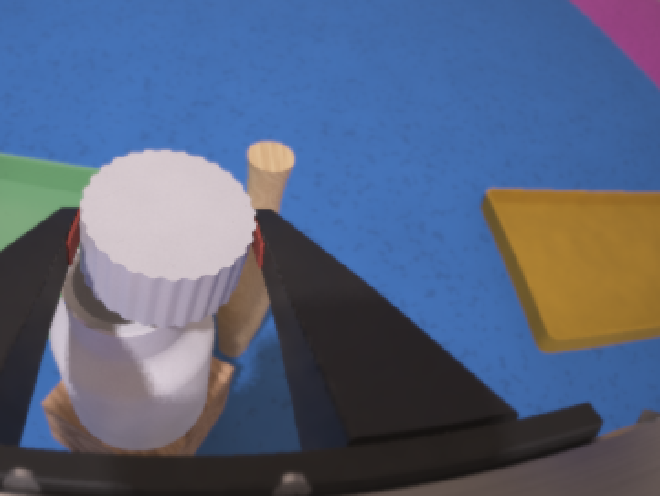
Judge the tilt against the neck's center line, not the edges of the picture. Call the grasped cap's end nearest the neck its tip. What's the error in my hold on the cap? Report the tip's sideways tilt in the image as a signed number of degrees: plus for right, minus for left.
-7°
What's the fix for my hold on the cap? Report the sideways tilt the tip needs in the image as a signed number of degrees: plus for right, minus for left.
7°
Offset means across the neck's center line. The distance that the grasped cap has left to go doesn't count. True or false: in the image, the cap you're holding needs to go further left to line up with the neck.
True
